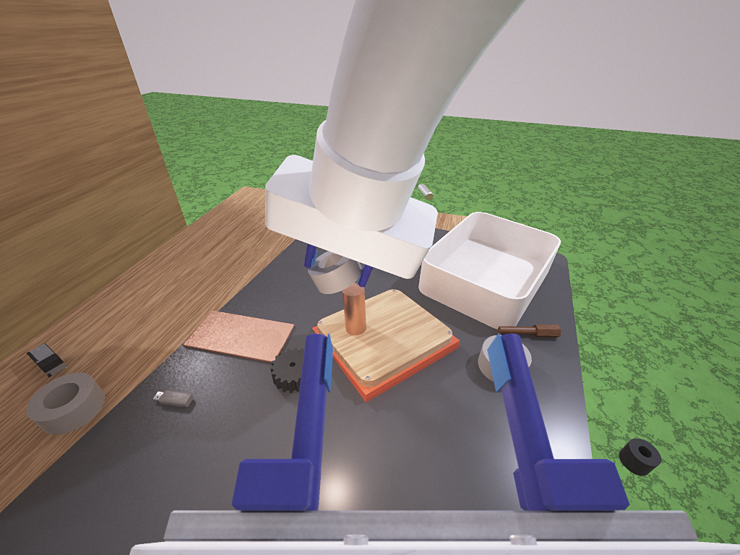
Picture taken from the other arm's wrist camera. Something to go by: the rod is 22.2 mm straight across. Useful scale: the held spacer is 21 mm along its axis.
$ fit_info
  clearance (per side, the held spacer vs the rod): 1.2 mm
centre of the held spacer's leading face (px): [340, 278]
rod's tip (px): [353, 289]
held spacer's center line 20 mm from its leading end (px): [330, 261]
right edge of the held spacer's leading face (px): [362, 269]
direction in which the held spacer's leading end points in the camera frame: [0.38, 0.79, 0.48]
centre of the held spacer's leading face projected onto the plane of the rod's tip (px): [341, 293]
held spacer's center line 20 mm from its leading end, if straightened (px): [338, 260]
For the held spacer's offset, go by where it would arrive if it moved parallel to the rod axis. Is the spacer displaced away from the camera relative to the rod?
No
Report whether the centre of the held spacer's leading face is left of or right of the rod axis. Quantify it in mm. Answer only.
left, 11.4 mm
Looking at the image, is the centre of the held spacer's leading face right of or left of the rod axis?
left
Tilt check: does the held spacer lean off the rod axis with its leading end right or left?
right
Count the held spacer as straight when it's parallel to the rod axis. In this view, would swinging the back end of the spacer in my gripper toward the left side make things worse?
Yes
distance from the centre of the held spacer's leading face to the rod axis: 12.8 mm
